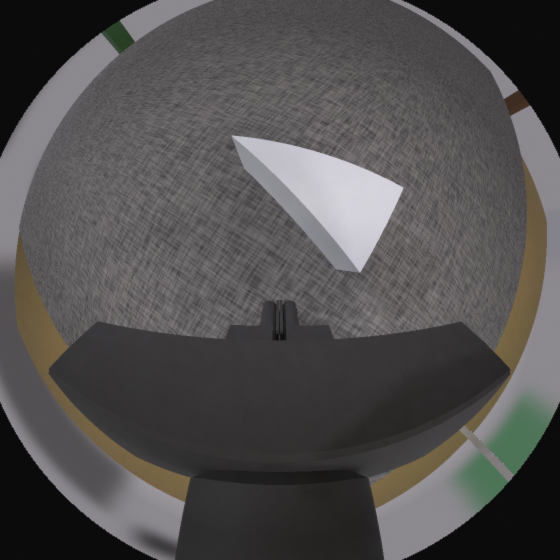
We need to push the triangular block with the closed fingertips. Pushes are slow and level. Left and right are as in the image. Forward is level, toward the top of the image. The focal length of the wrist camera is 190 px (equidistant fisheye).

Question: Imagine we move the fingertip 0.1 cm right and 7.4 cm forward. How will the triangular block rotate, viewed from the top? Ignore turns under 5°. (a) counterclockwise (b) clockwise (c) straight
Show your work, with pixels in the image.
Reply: The push goes from [279, 309] to [281, 182].
In the image, it goes mostly up.
The center of mass is at [326, 201]. Projected to the push's height, it's at [323, 204].
The push's line passes left of the center of mass.
Pushing up, left of the center of mass, turns it clockwise.
Answer: b
